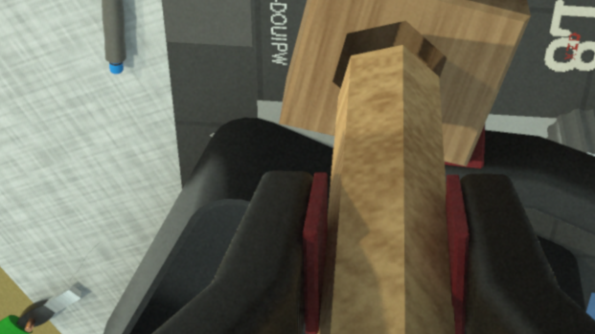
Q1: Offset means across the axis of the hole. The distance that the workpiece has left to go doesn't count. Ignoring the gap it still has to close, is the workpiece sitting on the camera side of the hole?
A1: No
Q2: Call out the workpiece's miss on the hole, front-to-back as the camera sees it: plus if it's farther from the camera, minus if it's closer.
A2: +0.8 mm
